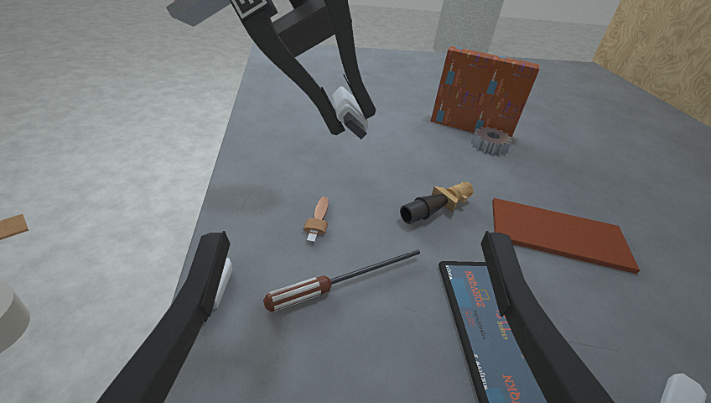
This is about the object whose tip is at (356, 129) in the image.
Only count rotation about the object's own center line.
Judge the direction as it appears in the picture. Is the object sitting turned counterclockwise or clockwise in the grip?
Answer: counterclockwise
